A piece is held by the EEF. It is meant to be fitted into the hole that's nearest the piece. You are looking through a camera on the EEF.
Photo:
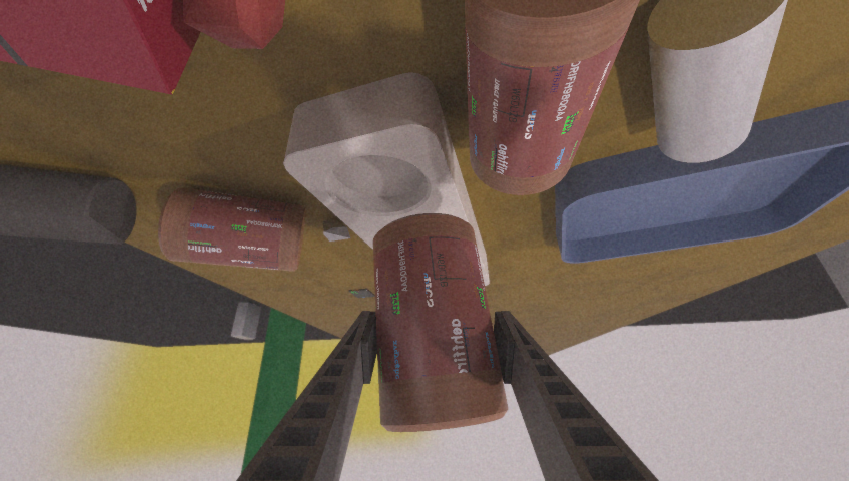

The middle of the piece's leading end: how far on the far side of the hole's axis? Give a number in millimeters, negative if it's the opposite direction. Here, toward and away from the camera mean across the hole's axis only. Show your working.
Leading end at (423, 236), hole at (379, 190)
Gap along the axis ≈ 26.4 mm
Pushed straight in, it lands at (421, 186)
Its miss has a component of 4.8 px toward the camera
Scale that way ≈ 1.22 px/mm
Offset = 4.8 / 1.22 = 3.9 mm
Answer: -3.9
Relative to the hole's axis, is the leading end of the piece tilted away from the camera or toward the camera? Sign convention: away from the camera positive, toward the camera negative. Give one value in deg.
0
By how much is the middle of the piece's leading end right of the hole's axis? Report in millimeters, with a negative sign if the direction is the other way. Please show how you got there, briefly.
Leading end at (423, 236), hole at (379, 190)
Gap along the axis ≈ 26.4 mm
Pushed straight in, it lands at (421, 186)
Its miss has a component of 42.6 px right
Scale that way ≈ 2.1 px/mm
Offset = 42.6 / 2.1 = 20.3 mm
Answer: 20.3
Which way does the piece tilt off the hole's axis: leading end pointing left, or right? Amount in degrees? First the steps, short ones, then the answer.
Leading end at (423, 236)
50 mm back along its center line: (437, 356)
If it were straight, that would be at (426, 357)
The difference has a component of 10.6 px right
At about 2.69 px/mm, that's 10.6 / 2.69 = 3.9 mm
Its back end leans asin(3.9 / 50) = 4° that way, so its leading end points left
Answer: Left, 4 degrees
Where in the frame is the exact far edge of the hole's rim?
(381, 215)
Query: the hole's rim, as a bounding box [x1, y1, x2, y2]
[328, 157, 427, 215]
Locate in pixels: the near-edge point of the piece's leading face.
(427, 213)
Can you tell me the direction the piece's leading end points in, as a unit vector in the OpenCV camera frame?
[-0.11, -0.90, 0.42]
